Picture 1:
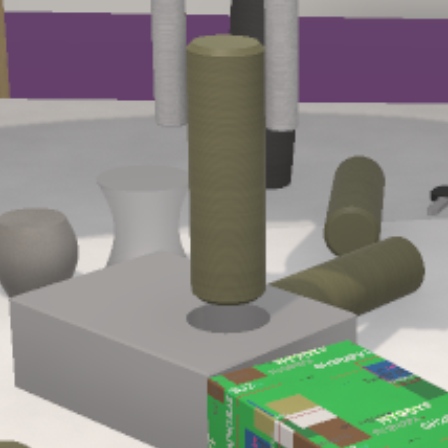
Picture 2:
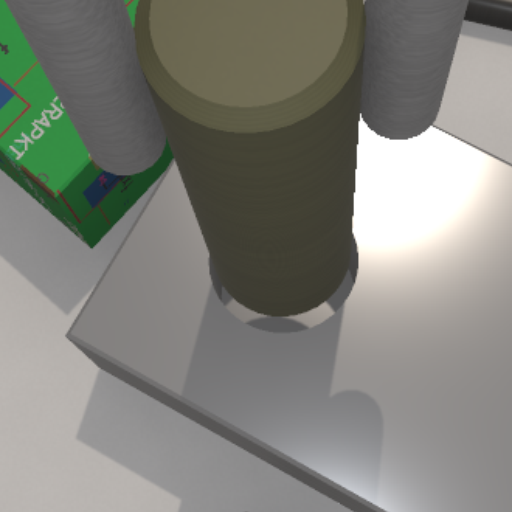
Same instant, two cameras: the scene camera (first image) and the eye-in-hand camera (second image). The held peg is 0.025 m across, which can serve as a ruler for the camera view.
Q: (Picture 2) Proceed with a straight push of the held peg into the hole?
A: Yes. It's lined up and straight, so slide it straight in.
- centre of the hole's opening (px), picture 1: (228, 317)
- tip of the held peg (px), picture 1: (228, 294)
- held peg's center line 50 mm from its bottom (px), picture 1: (227, 150)
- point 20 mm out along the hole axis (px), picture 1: (227, 261)
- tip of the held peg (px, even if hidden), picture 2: (282, 252)
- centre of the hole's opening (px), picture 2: (283, 259)
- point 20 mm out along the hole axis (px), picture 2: (279, 227)
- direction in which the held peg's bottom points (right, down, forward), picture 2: [0.07, 0.21, 0.97]
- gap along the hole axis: 8.0 mm
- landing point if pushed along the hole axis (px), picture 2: (283, 264)
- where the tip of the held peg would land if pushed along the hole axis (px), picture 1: (229, 316)
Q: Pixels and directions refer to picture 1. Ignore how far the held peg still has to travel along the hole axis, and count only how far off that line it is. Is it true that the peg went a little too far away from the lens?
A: Yes
